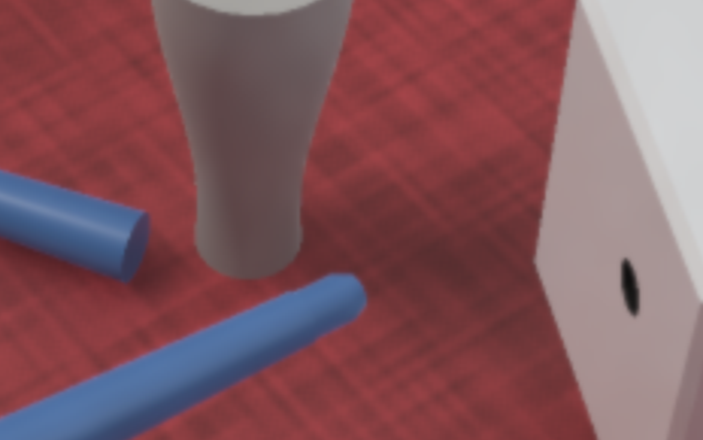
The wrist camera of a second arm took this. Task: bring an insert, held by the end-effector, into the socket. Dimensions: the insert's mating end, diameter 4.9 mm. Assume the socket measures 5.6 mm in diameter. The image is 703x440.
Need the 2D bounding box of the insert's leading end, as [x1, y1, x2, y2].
[347, 274, 366, 306]
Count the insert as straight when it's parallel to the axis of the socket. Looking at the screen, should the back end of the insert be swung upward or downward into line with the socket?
upward
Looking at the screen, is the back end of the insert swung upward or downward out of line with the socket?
downward
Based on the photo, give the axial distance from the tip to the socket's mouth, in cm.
2.5
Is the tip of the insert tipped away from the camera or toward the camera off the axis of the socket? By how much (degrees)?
13° away
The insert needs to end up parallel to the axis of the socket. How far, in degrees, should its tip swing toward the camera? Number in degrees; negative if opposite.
13
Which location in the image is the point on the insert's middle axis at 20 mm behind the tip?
(175, 378)
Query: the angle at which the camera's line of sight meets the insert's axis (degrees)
67
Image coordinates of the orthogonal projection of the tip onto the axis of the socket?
(368, 333)
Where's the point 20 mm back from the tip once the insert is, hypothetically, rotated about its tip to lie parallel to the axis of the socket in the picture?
(149, 327)
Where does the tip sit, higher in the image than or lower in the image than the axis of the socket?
higher
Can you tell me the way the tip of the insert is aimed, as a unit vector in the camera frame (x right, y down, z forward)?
[0.86, -0.42, 0.29]
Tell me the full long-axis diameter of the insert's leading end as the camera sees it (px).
35
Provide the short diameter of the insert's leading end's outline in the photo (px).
13
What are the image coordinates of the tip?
(357, 290)
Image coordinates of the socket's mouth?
(629, 287)
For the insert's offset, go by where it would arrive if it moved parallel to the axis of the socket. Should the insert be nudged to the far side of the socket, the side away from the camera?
No
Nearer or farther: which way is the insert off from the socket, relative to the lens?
Farther
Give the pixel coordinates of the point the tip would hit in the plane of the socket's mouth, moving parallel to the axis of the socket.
(616, 245)
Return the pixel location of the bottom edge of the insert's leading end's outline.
(363, 306)
